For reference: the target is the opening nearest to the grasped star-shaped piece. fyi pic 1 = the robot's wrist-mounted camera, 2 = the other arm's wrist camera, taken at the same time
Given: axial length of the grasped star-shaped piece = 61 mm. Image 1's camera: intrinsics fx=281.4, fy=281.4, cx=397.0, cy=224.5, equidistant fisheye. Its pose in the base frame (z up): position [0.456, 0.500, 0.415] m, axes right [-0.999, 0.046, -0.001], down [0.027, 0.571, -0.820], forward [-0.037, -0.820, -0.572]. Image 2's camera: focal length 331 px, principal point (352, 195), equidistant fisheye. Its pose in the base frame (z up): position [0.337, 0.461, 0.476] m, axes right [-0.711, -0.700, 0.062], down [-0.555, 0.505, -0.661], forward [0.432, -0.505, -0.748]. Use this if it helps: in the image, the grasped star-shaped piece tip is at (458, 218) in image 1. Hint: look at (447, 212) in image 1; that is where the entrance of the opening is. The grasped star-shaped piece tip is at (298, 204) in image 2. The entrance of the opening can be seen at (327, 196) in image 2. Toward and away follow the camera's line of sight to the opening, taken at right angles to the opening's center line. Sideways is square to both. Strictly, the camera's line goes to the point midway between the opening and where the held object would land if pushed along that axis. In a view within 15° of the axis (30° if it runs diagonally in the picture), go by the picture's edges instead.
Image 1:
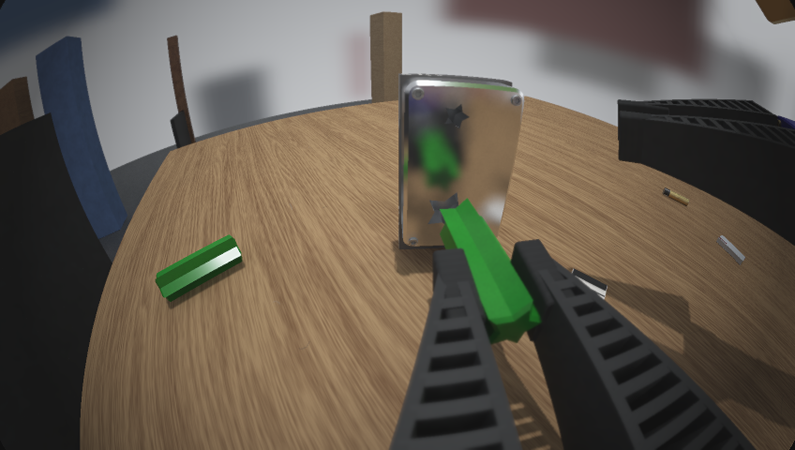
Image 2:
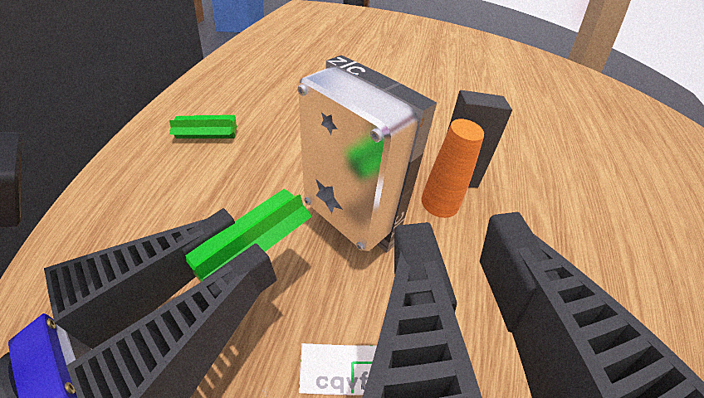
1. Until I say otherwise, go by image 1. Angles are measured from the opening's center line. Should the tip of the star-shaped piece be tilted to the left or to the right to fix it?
The tip should be tilted to the right.
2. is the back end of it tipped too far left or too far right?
right
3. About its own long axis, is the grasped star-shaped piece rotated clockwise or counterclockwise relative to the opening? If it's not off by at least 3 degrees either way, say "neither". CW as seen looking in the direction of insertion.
counterclockwise
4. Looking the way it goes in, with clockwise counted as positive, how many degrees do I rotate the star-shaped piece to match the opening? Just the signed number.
+5
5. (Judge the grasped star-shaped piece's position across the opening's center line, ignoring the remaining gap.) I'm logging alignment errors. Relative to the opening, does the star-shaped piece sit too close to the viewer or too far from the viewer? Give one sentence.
It sits too close to the viewer.
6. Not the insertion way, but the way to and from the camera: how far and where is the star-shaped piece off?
8.7 mm too close to the camera
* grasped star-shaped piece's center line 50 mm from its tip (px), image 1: (501, 301)
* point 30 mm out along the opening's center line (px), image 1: (460, 249)
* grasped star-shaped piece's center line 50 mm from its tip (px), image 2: (217, 262)
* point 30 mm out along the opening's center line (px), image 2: (284, 226)
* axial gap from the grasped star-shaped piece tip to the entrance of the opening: 19.9 mm
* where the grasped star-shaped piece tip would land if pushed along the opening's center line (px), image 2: (327, 185)
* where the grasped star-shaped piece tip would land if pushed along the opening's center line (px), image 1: (449, 196)
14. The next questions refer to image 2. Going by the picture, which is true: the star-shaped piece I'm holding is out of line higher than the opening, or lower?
higher
